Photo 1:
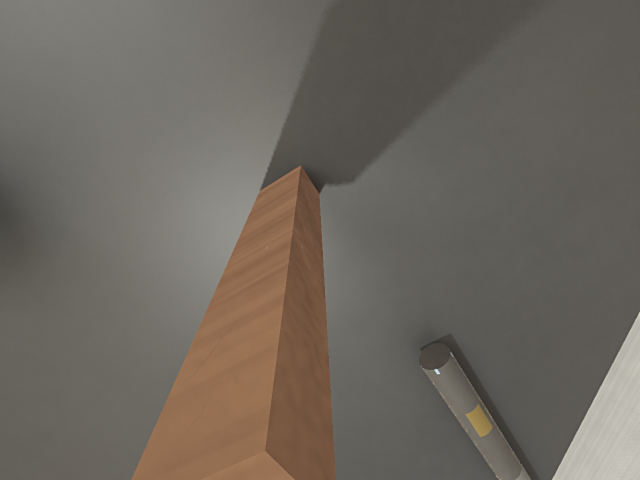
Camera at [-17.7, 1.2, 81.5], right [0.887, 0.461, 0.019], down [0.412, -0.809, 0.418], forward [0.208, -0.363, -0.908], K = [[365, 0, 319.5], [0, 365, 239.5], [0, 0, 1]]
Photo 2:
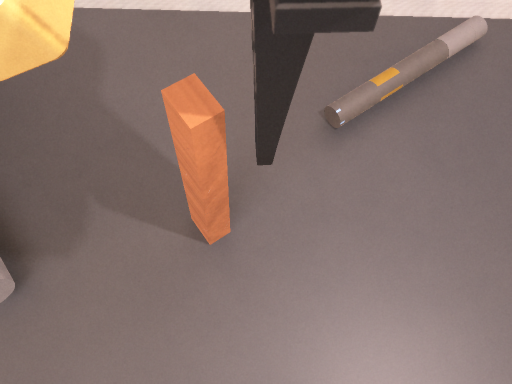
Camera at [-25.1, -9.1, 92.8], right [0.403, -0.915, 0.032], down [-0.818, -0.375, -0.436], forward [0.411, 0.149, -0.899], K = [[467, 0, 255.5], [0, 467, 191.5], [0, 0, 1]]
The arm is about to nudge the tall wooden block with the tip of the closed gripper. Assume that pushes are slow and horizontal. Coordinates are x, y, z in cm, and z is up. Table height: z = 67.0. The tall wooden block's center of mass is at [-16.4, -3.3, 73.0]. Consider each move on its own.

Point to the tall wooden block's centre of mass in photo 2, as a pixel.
[203, 178]

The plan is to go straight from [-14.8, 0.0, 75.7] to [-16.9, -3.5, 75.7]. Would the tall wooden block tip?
Yes

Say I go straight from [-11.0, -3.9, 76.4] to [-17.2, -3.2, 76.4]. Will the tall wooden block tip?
Yes.
